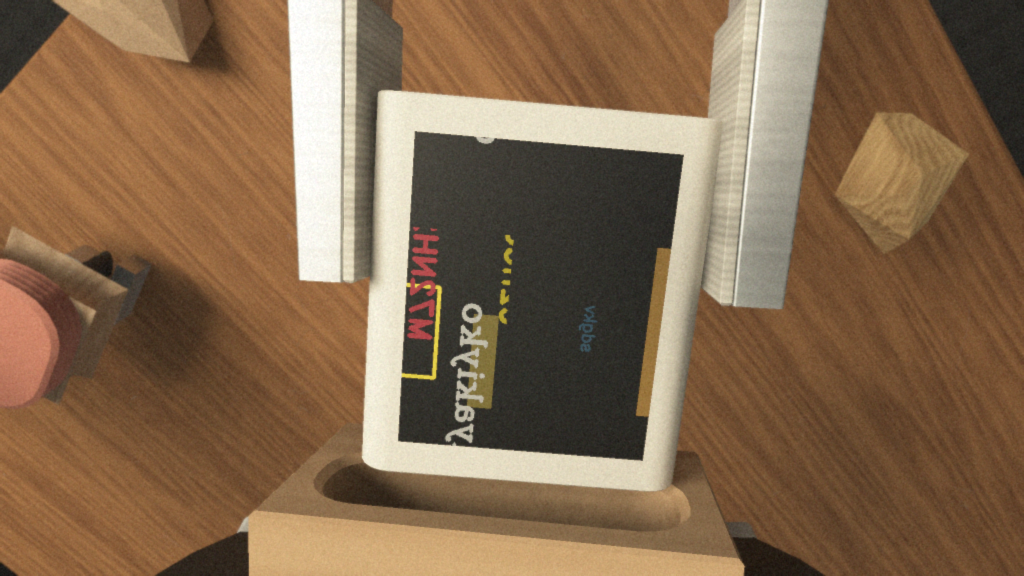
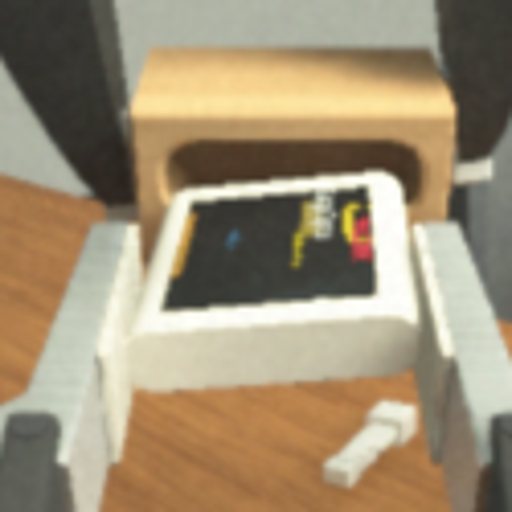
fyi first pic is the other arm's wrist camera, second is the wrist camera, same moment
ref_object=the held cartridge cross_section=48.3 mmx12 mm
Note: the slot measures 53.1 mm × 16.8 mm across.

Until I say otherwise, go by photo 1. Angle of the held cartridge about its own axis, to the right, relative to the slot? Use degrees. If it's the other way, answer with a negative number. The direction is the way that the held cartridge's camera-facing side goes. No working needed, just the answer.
7
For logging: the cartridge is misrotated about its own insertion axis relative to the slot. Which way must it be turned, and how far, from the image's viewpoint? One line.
clockwise 7 degrees
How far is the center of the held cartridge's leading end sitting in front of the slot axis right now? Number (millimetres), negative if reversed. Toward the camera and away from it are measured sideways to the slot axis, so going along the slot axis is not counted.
-5.6
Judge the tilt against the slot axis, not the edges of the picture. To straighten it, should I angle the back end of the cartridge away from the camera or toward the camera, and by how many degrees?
Away from the camera, 3 degrees
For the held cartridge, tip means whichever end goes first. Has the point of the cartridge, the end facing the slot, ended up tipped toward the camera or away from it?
Away from it
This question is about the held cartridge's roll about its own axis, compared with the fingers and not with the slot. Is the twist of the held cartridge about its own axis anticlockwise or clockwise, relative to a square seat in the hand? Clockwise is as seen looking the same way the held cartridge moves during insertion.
Anticlockwise
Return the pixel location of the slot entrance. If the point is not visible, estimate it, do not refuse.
x=499, y=486
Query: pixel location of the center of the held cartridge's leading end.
x=517, y=463
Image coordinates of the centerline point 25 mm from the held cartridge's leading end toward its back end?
x=531, y=310
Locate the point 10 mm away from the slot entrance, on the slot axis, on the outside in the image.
x=502, y=422
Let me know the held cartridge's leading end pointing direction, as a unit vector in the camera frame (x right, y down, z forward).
[-0.08, 0.98, 0.20]
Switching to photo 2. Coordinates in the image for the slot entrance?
x=293, y=180
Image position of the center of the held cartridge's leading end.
x=284, y=208
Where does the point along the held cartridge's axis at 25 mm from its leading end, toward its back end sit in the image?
x=278, y=266
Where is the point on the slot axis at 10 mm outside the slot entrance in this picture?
x=294, y=203
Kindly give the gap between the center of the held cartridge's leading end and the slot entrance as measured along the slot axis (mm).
1.3 mm
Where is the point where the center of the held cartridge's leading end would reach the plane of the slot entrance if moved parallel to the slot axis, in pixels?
x=283, y=205
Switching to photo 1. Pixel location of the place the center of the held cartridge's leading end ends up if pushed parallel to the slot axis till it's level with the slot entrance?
x=517, y=471
